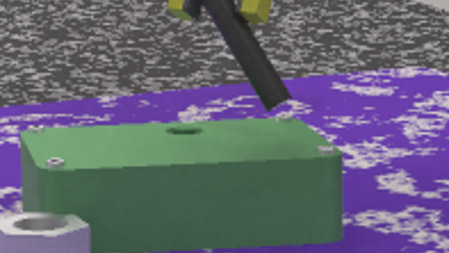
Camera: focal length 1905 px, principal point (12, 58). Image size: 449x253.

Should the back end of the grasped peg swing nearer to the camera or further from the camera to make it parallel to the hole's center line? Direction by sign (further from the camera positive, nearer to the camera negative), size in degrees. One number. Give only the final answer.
-15
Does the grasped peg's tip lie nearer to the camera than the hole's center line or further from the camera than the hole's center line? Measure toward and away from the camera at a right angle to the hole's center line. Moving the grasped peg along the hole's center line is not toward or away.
nearer
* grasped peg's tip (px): (279, 104)
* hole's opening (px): (184, 130)
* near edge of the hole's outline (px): (184, 134)
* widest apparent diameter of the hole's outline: 34 px
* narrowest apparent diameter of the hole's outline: 7 px
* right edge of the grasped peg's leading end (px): (292, 97)
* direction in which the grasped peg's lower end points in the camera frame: [0.50, 0.86, -0.14]
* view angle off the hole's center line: 79°
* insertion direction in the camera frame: [0.03, 0.99, 0.16]
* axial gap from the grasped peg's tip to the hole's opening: 11 mm
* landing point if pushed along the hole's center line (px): (279, 139)
